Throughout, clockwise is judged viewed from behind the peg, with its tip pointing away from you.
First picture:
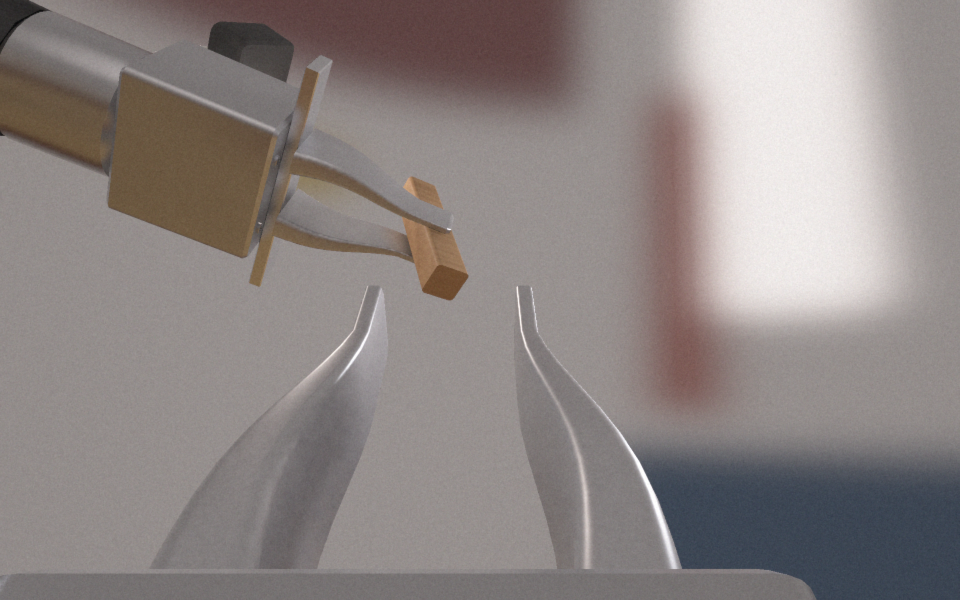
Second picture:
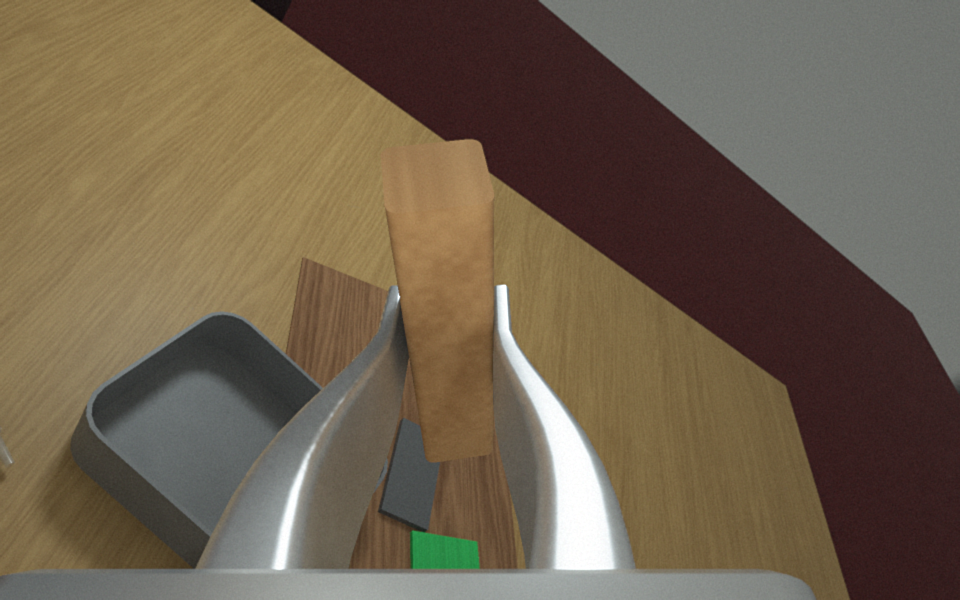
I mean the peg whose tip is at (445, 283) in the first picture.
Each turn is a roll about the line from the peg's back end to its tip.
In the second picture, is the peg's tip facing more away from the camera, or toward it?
Away
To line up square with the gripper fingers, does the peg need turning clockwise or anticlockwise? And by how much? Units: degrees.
Clockwise, 9°
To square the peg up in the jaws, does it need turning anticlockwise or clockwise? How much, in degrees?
Clockwise, 9°
